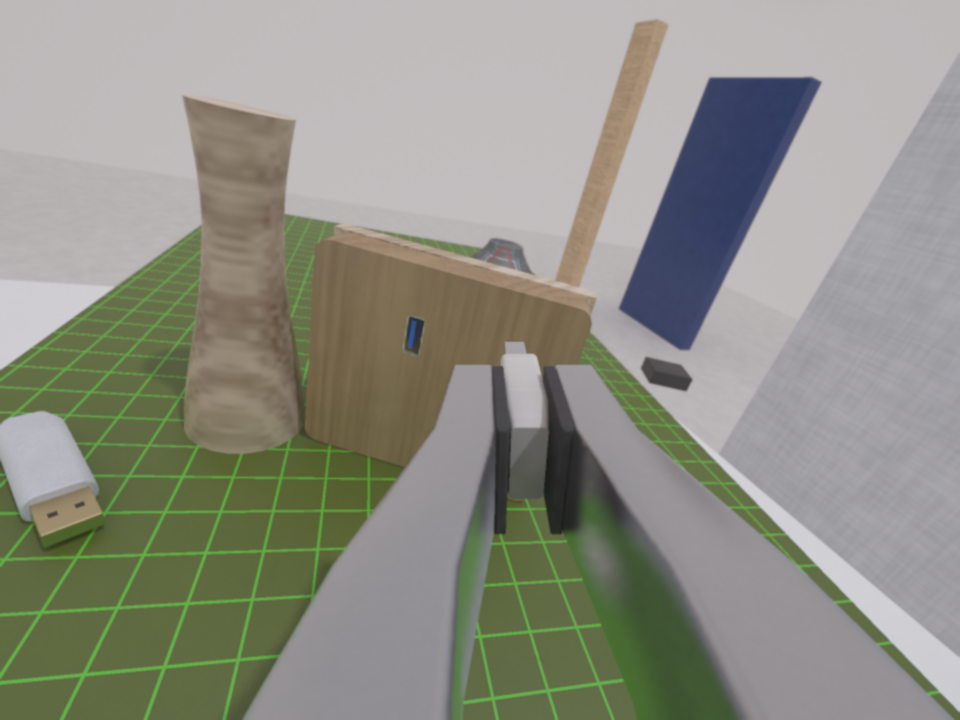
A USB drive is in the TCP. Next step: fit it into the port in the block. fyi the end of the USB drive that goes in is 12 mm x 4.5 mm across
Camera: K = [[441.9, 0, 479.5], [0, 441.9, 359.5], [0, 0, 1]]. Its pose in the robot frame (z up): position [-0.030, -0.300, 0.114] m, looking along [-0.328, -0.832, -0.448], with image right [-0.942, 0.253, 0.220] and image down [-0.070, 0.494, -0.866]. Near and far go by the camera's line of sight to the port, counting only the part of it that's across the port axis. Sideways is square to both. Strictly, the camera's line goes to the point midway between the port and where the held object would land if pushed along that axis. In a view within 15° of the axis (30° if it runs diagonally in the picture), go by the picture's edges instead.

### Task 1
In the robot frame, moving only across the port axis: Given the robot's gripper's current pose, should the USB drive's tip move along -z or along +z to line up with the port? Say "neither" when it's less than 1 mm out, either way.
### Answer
-z

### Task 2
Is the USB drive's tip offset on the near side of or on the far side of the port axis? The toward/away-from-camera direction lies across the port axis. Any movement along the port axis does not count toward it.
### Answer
Near side

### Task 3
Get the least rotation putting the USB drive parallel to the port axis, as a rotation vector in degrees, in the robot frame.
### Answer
[-1, 0, -10]

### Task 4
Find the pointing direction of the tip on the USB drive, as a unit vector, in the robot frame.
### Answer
[-0.26, -0.96, -0.01]

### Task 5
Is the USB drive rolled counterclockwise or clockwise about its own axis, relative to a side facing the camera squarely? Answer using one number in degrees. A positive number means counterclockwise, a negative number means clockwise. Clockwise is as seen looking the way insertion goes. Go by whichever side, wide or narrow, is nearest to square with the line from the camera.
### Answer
-9

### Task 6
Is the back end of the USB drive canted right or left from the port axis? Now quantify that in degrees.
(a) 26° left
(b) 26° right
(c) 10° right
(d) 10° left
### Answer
c

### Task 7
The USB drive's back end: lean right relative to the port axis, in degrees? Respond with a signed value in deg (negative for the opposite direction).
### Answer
10

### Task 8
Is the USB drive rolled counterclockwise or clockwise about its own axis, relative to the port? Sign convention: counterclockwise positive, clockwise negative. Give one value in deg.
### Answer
13

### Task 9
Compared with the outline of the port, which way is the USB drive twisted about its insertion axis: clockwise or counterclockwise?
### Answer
It's twisted counterclockwise.

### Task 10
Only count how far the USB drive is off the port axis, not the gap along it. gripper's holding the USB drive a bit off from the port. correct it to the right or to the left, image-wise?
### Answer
to the left

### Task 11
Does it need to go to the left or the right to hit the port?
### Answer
left
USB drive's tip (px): (513, 365)
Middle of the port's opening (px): (413, 336)
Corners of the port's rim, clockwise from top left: (409, 315), (424, 320), (418, 355), (403, 351)
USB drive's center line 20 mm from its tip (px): (520, 413)
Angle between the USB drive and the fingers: 0°
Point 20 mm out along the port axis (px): (391, 362)
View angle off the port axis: 29°
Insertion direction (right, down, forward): [0.18, -0.42, 0.89]
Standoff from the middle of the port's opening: 33 mm
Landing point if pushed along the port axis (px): (525, 318)
